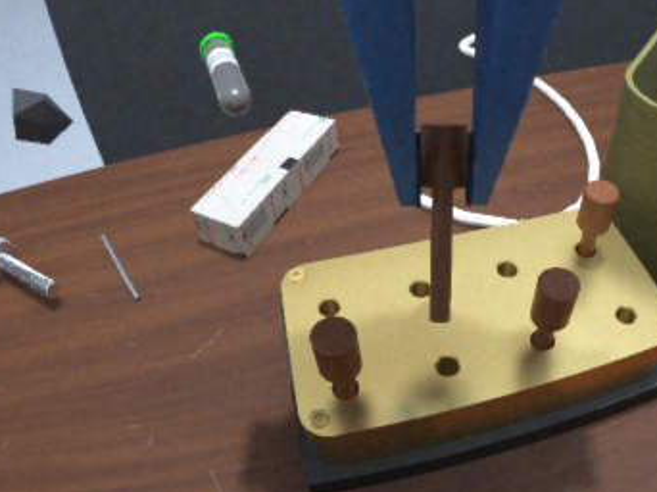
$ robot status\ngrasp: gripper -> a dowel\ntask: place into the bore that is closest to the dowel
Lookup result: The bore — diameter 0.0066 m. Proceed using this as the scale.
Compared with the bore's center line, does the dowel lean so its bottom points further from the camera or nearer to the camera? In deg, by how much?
33° nearer
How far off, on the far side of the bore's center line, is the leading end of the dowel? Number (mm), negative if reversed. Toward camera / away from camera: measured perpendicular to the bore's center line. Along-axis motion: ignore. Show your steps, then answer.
Bottom at [439, 319], bore at [447, 365]
Gap along the axis ≈ 21.7 mm
Pushed straight in, it lands at [438, 363]
Its miss has a component of 1.3 px further from the camera
Scale that way ≈ 3.0 px/mm
Offset = 1.3 / 3.0 = 0.4 mm
Answer: 0.4
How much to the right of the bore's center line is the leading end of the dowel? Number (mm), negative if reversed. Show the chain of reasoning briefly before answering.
Bottom at [439, 319], bore at [447, 365]
Gap along the axis ≈ 21.7 mm
Pushed straight in, it lands at [438, 363]
Its miss has a component of 9.9 px to the left
Scale that way ≈ 3.56 px/mm
Offset = 9.9 / 3.56 = 2.8 mm
Answer: -2.8
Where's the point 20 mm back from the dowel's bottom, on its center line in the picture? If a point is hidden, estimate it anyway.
[441, 242]
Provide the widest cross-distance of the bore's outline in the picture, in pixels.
23
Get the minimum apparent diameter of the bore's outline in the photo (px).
20
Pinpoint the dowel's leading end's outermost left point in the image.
[429, 319]
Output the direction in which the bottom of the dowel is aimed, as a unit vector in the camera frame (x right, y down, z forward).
[-0.01, 0.99, 0.13]
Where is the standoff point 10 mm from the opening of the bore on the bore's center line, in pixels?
[449, 346]
